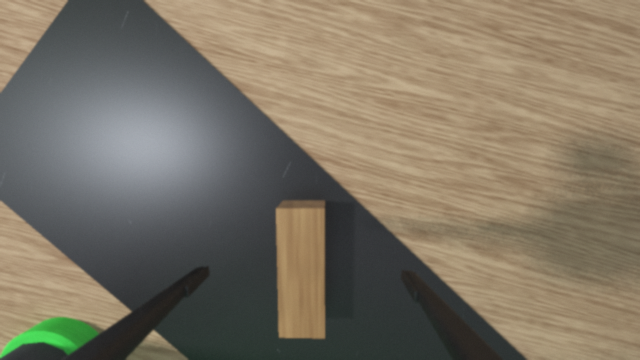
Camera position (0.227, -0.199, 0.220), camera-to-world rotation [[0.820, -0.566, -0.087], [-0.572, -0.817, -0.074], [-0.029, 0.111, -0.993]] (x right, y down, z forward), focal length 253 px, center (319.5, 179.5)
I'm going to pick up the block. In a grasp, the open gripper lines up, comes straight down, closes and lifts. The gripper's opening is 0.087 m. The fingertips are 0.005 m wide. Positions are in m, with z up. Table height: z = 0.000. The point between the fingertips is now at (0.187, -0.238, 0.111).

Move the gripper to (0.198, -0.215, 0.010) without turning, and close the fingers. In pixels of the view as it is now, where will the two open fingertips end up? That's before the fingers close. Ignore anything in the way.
(258, 186) and (362, 187)

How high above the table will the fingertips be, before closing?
0.010 m

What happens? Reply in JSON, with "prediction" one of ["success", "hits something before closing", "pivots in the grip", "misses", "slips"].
{"prediction": "misses"}
